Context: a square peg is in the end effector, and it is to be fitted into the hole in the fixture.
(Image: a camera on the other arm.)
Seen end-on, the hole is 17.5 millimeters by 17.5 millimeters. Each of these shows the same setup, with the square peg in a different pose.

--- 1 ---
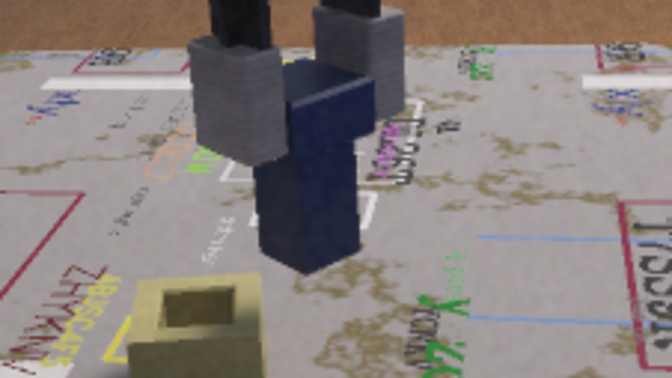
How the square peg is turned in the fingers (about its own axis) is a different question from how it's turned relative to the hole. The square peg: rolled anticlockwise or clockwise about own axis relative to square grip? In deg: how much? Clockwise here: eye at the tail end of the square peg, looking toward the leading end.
0 deg
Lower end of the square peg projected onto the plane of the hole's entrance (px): (313, 297)
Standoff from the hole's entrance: 11.2 mm

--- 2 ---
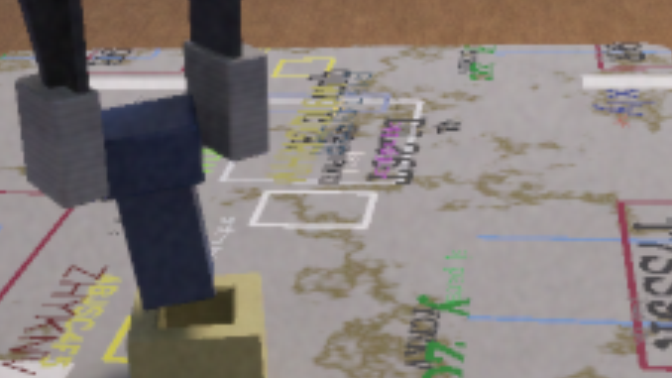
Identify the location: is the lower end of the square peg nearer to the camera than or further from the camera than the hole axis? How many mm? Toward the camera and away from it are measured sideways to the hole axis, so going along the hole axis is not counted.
Nearer, 2.0 mm
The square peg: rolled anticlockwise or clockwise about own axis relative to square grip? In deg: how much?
Clockwise, 31 deg
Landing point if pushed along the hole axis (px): (182, 311)
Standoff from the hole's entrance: 6.0 mm

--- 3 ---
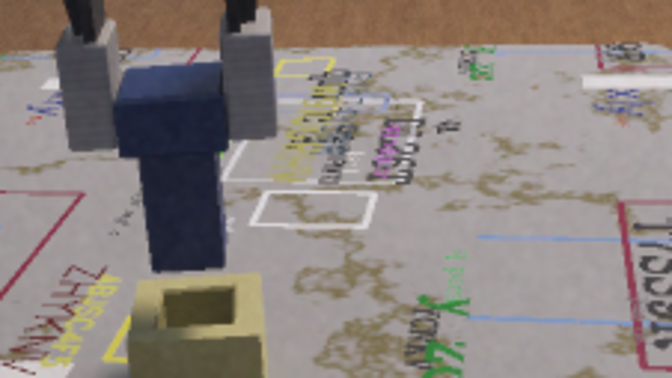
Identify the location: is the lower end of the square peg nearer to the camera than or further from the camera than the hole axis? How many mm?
0.0 mm
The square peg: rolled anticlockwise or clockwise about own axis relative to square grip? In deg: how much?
0 deg
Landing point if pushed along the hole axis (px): (196, 306)
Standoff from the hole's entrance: 13.2 mm

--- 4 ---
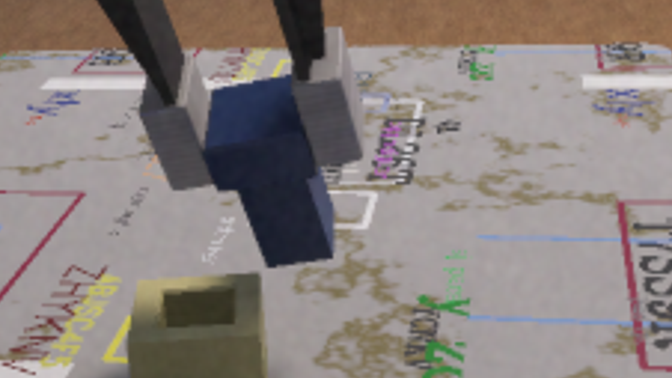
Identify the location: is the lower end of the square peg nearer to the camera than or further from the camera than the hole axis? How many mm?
Further, 17.7 mm
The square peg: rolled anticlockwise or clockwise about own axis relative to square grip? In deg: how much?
0 deg
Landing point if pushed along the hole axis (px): (303, 262)
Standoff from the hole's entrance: 5.7 mm

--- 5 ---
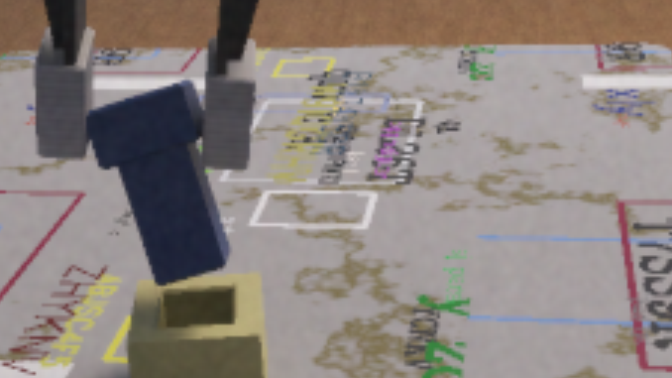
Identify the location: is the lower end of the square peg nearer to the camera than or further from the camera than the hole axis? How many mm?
Further, 1.6 mm
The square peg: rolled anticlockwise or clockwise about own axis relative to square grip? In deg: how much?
Clockwise, 5 deg
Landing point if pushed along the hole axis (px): (199, 302)
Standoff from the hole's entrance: 8.5 mm

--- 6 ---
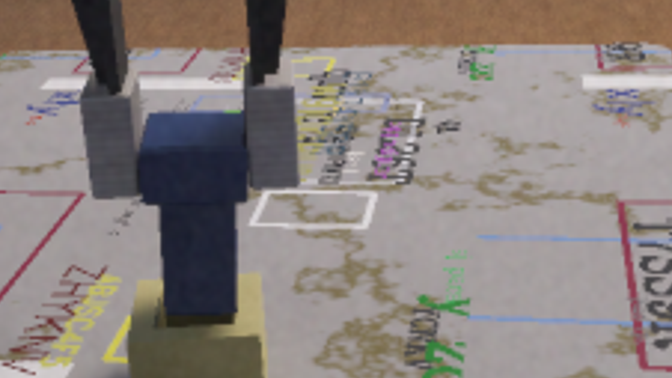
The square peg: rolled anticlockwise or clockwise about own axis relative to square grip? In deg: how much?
0 deg
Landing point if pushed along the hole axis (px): (203, 305)
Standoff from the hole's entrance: 1.6 mm
